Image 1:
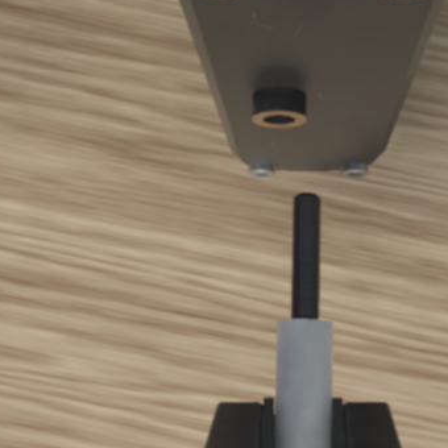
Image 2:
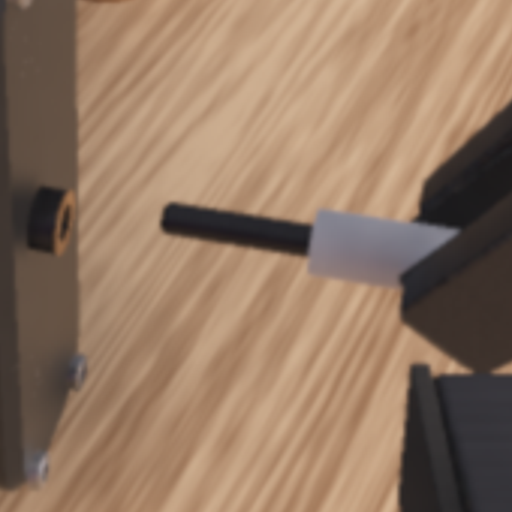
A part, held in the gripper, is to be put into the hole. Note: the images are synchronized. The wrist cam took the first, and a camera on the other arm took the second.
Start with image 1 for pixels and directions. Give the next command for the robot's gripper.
Swing the part's back end 3.0° away from the camera, pivoting on its tip. Move the part 4 mm left. Then slide it straight in.
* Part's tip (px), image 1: (307, 194)
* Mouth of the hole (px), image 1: (279, 119)
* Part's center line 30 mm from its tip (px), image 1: (303, 409)
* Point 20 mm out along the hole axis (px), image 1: (279, 259)
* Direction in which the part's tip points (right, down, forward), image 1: [0.02, -0.99, 0.11]
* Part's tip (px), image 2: (163, 217)
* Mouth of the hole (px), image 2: (64, 223)
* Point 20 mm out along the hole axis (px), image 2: (232, 255)
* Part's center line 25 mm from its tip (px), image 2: (374, 251)
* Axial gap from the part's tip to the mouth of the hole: 11 mm
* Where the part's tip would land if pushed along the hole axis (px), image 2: (74, 200)
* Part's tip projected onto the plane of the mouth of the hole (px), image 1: (307, 119)

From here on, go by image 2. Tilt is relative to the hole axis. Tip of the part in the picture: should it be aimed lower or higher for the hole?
higher

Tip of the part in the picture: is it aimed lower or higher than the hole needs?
lower
